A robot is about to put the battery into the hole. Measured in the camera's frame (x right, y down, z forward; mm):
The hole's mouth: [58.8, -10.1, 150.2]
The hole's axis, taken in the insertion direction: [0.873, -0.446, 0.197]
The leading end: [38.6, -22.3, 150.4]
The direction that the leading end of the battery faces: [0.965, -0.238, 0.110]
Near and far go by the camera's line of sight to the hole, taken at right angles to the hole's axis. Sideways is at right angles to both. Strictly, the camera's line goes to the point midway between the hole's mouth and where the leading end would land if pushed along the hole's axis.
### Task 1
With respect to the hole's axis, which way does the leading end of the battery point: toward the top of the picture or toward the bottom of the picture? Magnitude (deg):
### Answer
Down, 13°

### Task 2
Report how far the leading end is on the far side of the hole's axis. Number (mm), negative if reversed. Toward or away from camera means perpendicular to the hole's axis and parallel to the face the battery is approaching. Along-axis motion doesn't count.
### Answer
1.5

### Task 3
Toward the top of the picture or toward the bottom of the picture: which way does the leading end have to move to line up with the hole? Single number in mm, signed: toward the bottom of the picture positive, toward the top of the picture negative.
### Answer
20.2

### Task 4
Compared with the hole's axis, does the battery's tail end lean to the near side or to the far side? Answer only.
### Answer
Far side
